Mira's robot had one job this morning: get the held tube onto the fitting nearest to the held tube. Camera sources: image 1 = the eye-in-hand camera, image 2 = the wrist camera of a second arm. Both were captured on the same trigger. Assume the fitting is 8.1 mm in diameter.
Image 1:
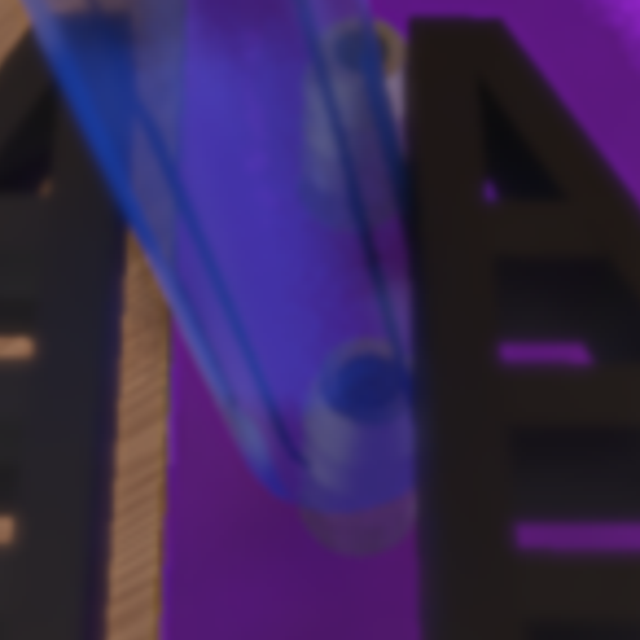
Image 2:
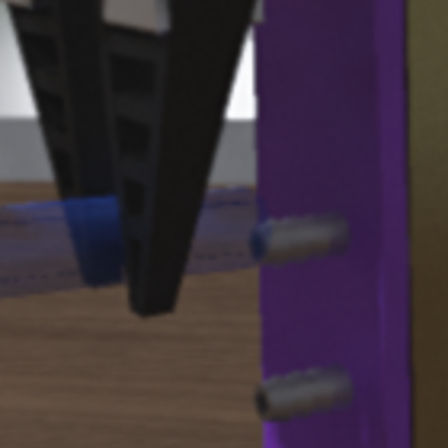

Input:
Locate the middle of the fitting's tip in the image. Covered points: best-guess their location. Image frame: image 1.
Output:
(369, 380)

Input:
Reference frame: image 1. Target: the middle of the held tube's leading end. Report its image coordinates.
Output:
(345, 410)

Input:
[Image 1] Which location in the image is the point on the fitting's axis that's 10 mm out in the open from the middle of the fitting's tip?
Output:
(378, 287)

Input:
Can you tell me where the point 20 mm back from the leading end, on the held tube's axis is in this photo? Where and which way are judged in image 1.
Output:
(286, 241)

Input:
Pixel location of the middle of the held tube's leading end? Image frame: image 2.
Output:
(246, 227)

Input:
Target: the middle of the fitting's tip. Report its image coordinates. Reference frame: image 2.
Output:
(257, 246)

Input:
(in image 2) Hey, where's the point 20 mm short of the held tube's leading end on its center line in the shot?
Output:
(148, 237)

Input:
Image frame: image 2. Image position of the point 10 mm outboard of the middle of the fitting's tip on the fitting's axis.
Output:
(204, 255)

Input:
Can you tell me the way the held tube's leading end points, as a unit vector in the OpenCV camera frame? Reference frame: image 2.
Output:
[0.78, -0.01, 0.62]

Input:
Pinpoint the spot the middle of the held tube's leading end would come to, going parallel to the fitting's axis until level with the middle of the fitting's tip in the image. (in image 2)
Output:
(261, 224)

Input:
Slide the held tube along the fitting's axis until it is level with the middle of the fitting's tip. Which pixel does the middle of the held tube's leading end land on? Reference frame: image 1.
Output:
(343, 436)

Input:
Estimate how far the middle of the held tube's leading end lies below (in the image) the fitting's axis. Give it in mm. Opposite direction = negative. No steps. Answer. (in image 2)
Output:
-3.4

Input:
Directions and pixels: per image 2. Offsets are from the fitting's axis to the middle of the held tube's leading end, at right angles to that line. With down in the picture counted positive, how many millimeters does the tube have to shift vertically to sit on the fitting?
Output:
3.4 mm

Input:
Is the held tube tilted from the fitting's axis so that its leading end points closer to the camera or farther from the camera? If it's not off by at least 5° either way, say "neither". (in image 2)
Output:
farther

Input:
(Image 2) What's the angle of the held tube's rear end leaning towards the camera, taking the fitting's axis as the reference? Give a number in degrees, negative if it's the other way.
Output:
12.2

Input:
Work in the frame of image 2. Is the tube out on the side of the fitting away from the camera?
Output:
No

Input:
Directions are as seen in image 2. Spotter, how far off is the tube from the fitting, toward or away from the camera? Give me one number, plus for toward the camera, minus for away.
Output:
+2.7 mm

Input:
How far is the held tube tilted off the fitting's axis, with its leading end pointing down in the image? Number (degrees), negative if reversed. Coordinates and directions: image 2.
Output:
2.4

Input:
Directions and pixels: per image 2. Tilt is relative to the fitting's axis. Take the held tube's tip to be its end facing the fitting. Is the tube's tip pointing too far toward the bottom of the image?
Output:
Yes

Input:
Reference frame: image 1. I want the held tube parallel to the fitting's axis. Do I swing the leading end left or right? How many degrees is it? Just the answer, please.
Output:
10.4° left

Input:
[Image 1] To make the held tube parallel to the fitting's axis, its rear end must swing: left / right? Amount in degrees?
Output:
10.4° right
